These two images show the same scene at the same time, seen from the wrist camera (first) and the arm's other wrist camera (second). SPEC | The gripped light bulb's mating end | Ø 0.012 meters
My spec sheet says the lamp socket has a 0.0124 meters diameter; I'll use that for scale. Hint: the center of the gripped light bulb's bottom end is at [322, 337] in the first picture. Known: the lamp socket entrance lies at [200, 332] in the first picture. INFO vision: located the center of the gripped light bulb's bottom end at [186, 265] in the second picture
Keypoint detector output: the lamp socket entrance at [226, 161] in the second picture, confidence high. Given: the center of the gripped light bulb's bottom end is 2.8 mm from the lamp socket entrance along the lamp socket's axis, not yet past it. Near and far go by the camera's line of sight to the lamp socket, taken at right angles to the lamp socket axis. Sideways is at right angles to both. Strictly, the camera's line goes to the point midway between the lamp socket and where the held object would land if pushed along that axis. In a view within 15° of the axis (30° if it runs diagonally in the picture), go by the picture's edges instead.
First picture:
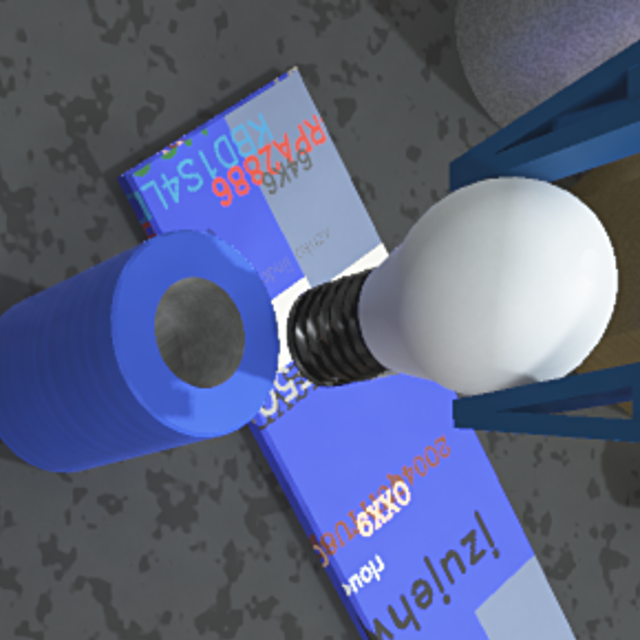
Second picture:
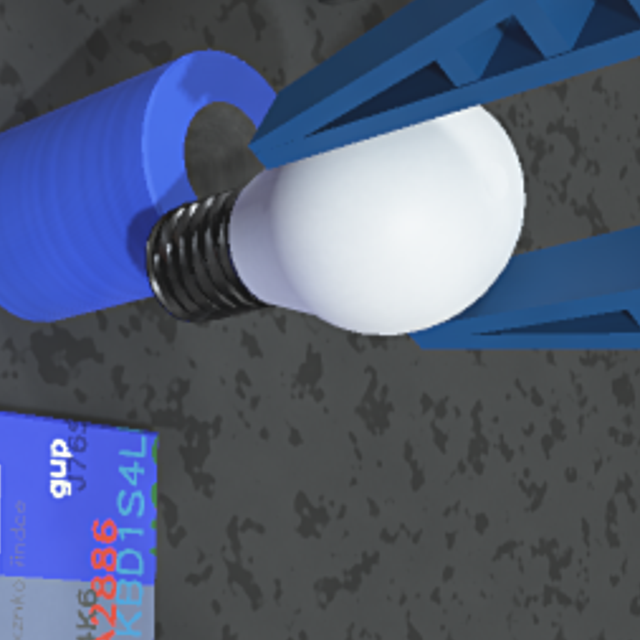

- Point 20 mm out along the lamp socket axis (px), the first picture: [321, 289]
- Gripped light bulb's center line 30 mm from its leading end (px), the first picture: [538, 279]
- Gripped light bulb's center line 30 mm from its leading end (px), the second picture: [435, 197]
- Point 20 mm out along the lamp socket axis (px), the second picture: [384, 108]
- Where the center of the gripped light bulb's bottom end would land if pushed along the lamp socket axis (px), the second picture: [167, 270]
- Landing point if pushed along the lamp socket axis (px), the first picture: [306, 343]
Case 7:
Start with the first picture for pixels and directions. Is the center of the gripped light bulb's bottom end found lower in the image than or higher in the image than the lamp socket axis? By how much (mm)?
Lower, 4.9 mm
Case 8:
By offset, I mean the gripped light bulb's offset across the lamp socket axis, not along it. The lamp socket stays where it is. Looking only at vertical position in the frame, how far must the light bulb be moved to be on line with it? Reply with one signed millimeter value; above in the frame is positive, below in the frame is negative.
+4.9 mm
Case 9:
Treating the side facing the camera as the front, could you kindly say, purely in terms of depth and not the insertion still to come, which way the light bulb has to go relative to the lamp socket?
Toward the front
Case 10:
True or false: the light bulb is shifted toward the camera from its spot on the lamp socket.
False
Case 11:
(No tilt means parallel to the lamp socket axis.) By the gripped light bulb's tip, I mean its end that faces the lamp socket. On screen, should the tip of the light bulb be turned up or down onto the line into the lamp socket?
down
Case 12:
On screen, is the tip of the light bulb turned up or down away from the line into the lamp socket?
up
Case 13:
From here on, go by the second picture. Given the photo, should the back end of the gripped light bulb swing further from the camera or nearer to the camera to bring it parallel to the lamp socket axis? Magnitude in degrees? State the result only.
Further, 2 deg
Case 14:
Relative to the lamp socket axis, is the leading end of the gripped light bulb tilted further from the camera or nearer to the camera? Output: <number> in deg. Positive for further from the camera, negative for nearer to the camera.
+2
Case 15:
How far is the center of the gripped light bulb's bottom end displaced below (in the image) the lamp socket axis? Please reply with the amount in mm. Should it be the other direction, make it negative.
+8.9
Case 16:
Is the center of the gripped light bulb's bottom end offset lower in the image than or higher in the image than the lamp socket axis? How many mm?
Lower, 8.9 mm
